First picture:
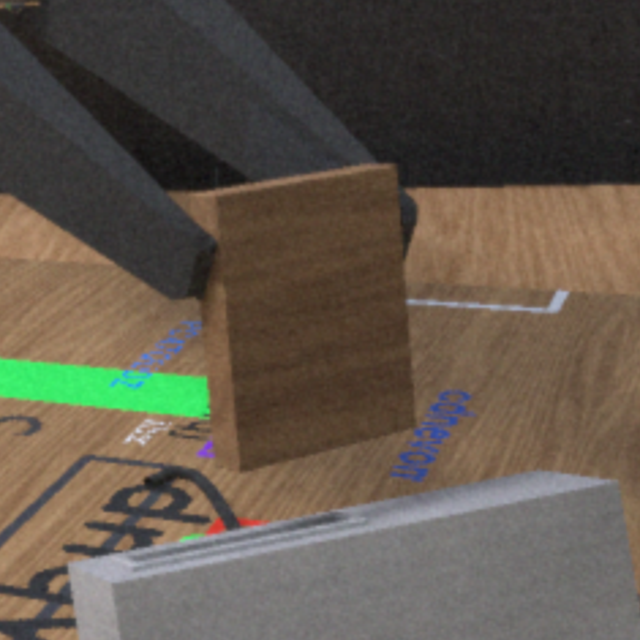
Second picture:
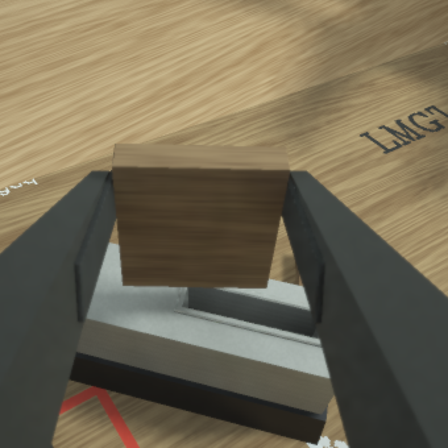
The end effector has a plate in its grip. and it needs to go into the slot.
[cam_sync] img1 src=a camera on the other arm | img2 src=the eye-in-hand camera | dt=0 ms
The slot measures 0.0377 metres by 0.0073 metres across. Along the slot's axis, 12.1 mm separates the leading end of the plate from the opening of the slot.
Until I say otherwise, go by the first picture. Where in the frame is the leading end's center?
[317, 446]

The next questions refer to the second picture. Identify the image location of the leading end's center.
[194, 276]

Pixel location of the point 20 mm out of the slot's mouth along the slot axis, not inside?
[258, 277]

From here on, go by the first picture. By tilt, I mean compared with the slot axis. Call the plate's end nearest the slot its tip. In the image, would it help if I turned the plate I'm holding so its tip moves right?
Yes

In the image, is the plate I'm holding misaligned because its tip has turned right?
No

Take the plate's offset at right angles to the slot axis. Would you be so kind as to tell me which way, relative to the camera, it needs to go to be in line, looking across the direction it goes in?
Toward the camera

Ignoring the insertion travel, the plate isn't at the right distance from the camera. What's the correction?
Bring it closer to the camera.

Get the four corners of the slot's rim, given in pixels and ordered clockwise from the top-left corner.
[123, 555], [332, 513], [353, 518], [138, 561]

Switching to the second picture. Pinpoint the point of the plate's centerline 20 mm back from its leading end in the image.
[197, 229]

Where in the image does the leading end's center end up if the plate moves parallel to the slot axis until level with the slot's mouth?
[194, 295]

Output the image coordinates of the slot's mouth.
[252, 309]

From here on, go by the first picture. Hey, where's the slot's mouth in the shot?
[238, 536]

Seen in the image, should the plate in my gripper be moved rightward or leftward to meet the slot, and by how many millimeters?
Leftward, 15 mm

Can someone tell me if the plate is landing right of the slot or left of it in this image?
It's landing right of it.

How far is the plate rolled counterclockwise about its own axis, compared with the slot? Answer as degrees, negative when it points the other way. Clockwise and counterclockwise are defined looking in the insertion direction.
+13.4

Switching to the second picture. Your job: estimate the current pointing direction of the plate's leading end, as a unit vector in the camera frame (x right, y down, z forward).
[-0.02, 0.73, 0.69]

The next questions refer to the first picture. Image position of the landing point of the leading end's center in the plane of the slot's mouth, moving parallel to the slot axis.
[329, 518]

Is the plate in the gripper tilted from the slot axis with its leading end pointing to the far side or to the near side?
Far side

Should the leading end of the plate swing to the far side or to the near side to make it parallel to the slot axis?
Near side

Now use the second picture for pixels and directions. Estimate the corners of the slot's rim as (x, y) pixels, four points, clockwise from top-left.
[188, 281], [322, 312], [319, 338], [182, 305]
